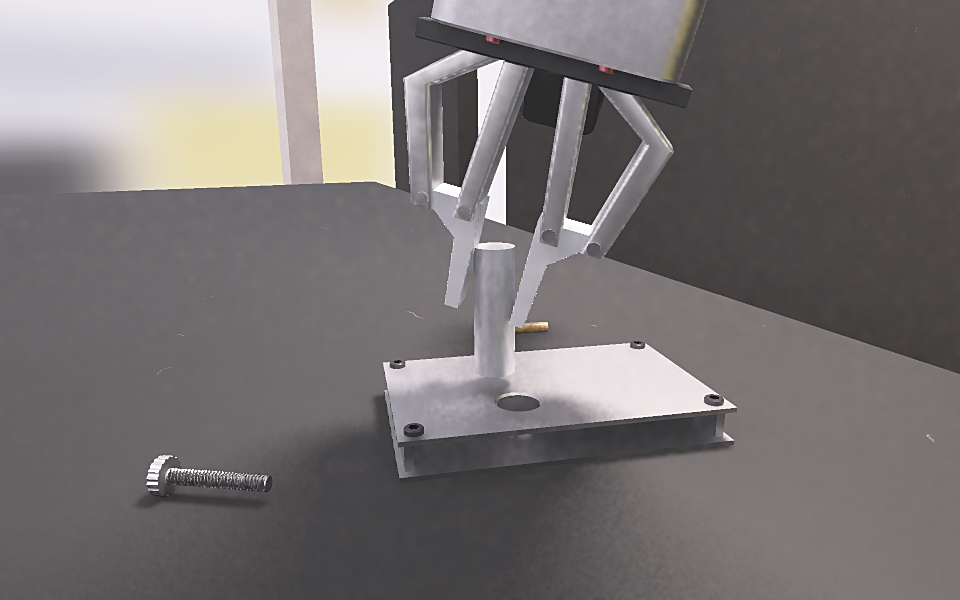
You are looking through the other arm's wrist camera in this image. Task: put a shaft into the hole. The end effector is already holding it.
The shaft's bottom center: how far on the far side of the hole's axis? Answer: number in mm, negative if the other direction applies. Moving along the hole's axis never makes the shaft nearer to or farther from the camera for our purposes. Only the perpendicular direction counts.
16.8

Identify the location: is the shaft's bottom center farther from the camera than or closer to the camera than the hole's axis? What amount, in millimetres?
16.8 mm farther

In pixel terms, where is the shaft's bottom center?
(494, 370)

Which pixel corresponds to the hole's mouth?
(518, 401)

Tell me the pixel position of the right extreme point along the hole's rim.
(540, 401)

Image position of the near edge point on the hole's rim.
(518, 410)

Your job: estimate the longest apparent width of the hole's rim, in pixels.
43

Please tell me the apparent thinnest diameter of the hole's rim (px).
17

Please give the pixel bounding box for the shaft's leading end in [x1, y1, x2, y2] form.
[474, 363, 514, 377]

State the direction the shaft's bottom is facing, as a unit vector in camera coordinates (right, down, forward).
[0.01, 0.97, 0.25]

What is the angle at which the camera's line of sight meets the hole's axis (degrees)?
66

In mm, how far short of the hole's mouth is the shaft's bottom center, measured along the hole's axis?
5.3 mm

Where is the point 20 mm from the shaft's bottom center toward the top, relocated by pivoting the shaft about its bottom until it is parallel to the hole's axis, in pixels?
(494, 318)

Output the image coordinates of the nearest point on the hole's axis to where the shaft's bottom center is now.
(518, 387)

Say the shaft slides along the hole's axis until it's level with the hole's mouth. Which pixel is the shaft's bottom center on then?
(494, 383)
